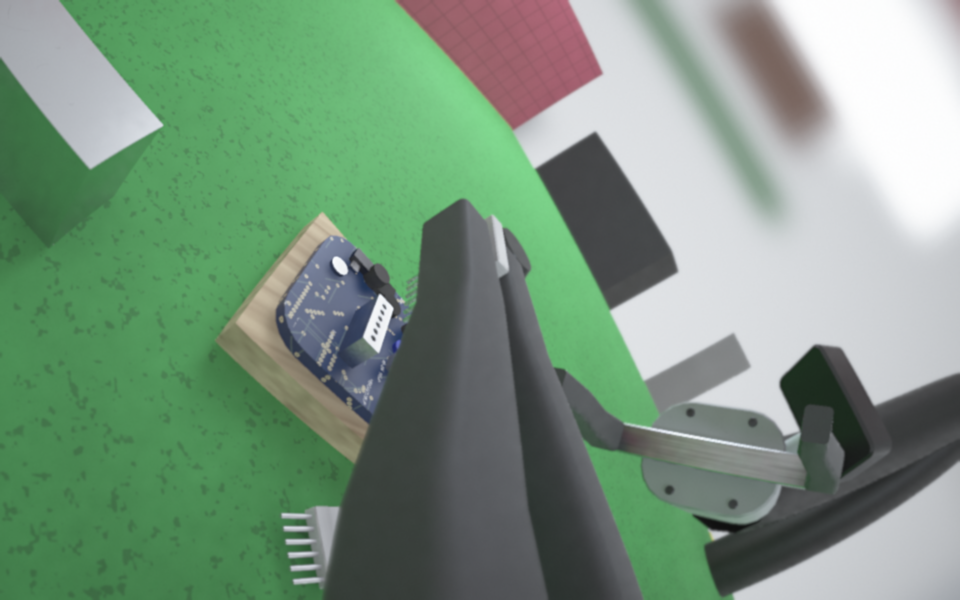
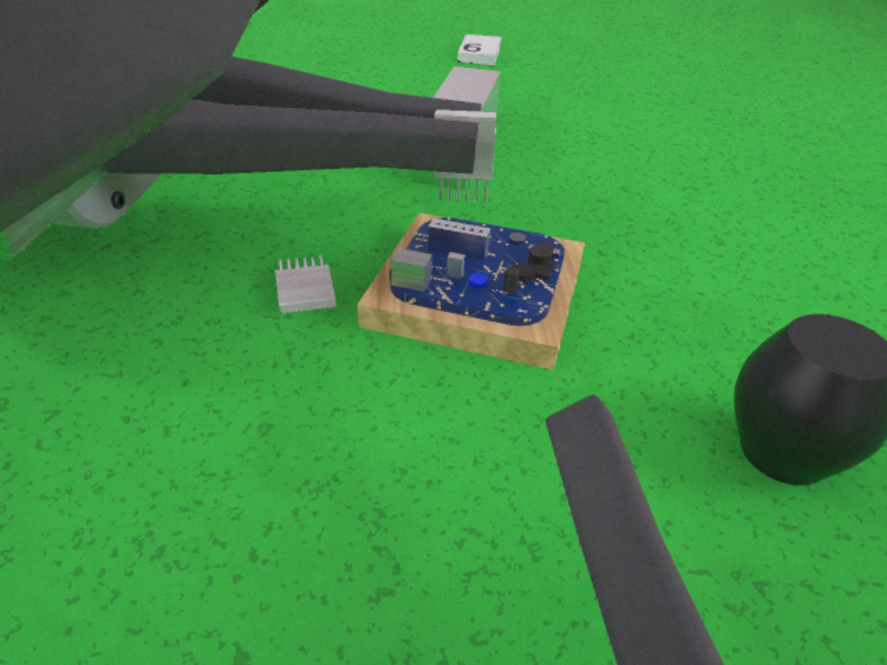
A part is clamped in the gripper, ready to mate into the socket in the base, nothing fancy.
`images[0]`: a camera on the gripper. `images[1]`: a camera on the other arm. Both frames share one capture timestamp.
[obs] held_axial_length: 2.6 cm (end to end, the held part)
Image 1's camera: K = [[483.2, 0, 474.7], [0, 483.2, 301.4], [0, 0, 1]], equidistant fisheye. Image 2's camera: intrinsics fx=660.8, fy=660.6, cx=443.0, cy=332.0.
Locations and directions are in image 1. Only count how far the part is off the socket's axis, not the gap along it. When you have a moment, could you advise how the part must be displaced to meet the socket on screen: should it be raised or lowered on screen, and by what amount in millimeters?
Lowered, 0.8 mm

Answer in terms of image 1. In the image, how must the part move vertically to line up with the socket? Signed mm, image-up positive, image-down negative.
-0.8 mm

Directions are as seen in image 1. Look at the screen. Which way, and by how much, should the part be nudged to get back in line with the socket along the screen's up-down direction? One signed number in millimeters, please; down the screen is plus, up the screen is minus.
+0.8 mm

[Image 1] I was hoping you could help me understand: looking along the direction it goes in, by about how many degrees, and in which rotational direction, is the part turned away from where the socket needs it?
11° counterclockwise

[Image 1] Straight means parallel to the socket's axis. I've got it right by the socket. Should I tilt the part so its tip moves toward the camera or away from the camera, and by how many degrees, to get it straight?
Tip toward the camera, 2°

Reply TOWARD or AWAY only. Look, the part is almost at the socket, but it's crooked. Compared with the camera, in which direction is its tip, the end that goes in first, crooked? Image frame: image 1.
AWAY
